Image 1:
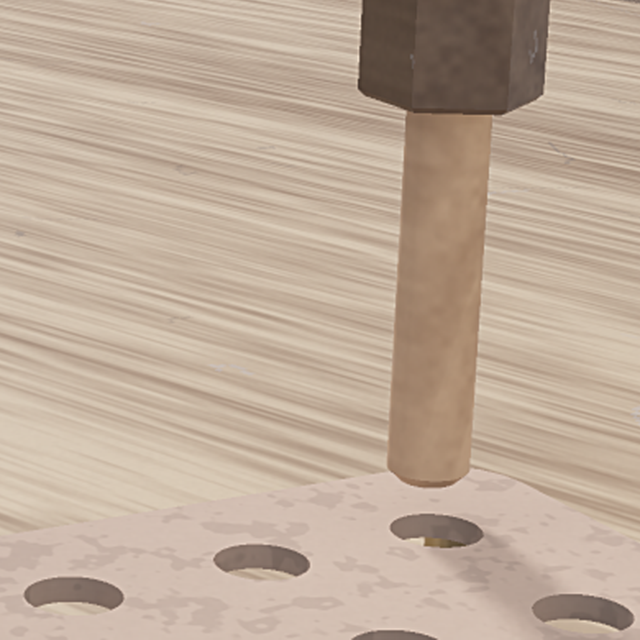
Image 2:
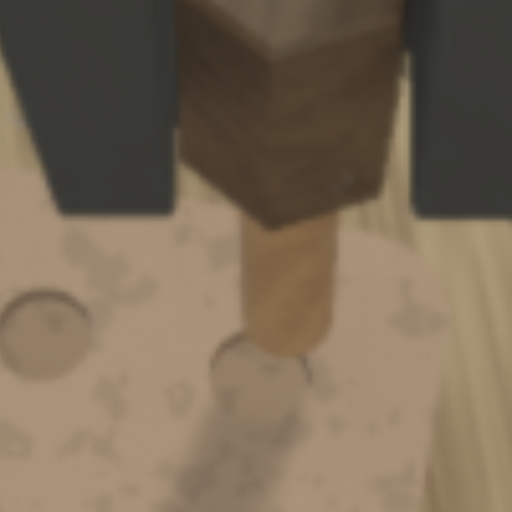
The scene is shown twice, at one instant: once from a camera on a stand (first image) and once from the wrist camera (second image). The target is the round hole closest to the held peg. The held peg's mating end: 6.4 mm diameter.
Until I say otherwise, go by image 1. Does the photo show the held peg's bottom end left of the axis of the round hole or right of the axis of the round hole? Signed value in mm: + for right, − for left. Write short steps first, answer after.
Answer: Tip at [427, 477], round hole at [436, 530]
Gap along the axis ≈ 2.9 mm
Pushed straight in, it lands at [424, 513]
Its miss has a component of 12.8 px left
Scale that way ≈ 13.06 px/mm
Offset = 12.8 / 13.06 = 1.0 mm
Answer: -1.0
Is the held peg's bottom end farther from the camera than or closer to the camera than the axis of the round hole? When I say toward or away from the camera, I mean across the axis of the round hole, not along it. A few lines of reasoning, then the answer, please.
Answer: Image 1: tip at [427, 477], round hole at [436, 530]
Image 2: tip at [287, 319], round hole at [258, 375]
Let g be the gap along the axis, d the offset away from image 1's camera, and s the offset to the right in image 1
s ≈ -1.0 mm
In image 1 it looks 4.0 mm out along the axis: 0.94 g + 0.35 d = 4.0
In image 2 it looks 1.9 mm across the axis (right is positive): 0.73 d + 0.69 s = 1.9
Solving: g = 2.9 mm, d = 3.5 mm
Answer: Farther
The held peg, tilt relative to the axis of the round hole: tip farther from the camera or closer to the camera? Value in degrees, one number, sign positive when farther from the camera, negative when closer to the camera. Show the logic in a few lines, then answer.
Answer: Tip at [427, 477]
30 mm back along its center line: [449, 100]
If it were straight, that would be at [452, 100]
The difference has a component of 0.7 px closer to the camera
At about 2.69 px/mm, that's 0.7 / 2.69 = 0.3 mm
Its top leans asin(0.3 / 30) = 1° that way, so its tip points farther from the camera
Answer: +1
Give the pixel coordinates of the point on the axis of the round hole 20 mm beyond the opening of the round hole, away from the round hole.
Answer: [453, 280]
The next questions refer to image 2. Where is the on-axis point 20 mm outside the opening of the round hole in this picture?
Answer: [261, 265]
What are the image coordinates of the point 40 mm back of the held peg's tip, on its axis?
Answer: [293, 54]
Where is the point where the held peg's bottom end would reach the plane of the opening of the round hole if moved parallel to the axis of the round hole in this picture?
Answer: [286, 335]
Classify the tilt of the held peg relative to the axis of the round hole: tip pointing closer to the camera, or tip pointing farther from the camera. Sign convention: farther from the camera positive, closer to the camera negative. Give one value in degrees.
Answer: 0
